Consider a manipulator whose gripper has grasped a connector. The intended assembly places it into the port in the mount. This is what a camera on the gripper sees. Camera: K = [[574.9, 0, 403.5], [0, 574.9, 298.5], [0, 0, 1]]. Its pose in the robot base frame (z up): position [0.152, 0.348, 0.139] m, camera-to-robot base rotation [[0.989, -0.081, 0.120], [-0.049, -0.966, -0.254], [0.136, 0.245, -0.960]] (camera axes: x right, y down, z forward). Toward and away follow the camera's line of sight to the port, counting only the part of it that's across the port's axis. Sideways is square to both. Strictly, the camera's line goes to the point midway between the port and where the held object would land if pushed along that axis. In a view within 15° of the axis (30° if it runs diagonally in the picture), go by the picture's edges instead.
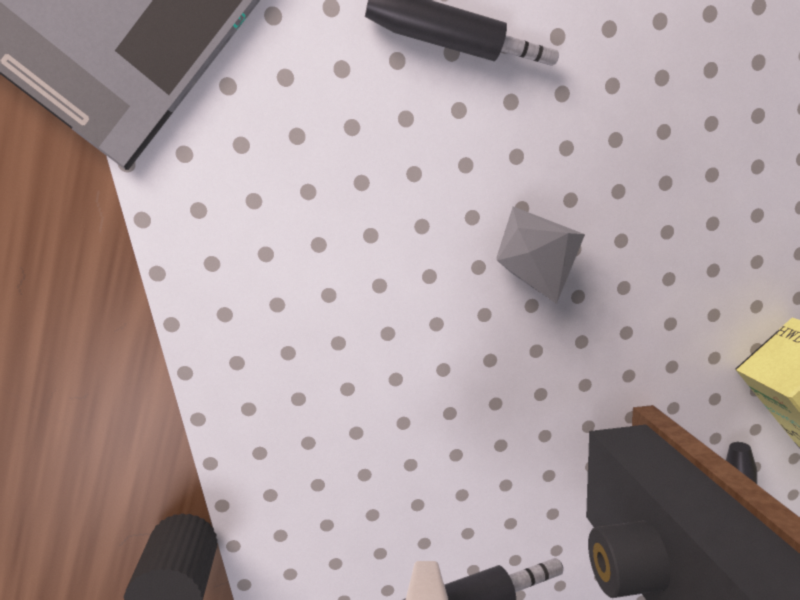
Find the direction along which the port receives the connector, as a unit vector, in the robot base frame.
[1.00, 0.00, 0.00]

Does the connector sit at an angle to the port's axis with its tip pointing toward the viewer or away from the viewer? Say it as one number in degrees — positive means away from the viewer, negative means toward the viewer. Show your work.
If it were straight, the connector would be seen about 72° from end-on
It's seen about 60° from end-on
Its back end leans 72 - 60 = 12° toward the viewer, so its tip points away from the viewer
Answer: 12

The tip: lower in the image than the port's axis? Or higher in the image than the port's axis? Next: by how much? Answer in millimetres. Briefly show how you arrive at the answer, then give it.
Tip at (559, 565), port at (601, 562)
Gap along the axis ≈ 9.3 mm
Pushed straight in, it lands at (600, 559)
Its miss has a component of 2.5 px toward the top of the picture
Scale that way ≈ 5.15 px/mm
Offset = 2.5 / 5.15 = 0.5 mm
Answer: Higher, 0.5 mm

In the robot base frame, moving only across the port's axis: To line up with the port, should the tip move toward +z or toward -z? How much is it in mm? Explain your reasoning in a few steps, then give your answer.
Move toward the bottom of the picture ≈ 0.5 mm, along [0.00, -0.75, 0.66]
Move away from the viewer ≈ -0.1 mm, along [0.00, -0.66, -0.75]
z: 0.5 × 0.66 + -0.1 × -0.75 = 0.4 mm
Answer: +z, 0.4 mm

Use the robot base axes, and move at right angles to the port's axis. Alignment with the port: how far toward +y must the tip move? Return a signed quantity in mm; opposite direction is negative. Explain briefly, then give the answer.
Move toward the bottom of the picture ≈ 0.5 mm, along [0.00, -0.75, 0.66]
Move away from the viewer ≈ -0.1 mm, along [0.00, -0.66, -0.75]
y: 0.5 × -0.75 + -0.1 × -0.66 = -0.3 mm
Answer: -0.3

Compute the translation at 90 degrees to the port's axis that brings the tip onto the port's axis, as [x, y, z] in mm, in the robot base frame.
[0.0, -0.3, 0.4]

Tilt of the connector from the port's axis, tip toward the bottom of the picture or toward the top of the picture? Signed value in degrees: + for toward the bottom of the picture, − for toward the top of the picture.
-10

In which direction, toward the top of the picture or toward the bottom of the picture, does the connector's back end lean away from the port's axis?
Down

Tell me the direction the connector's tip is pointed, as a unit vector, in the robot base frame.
[0.96, -0.01, -0.27]
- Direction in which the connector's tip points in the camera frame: [0.92, -0.13, 0.38]
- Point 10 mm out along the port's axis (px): (557, 568)
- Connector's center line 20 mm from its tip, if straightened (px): (469, 578)
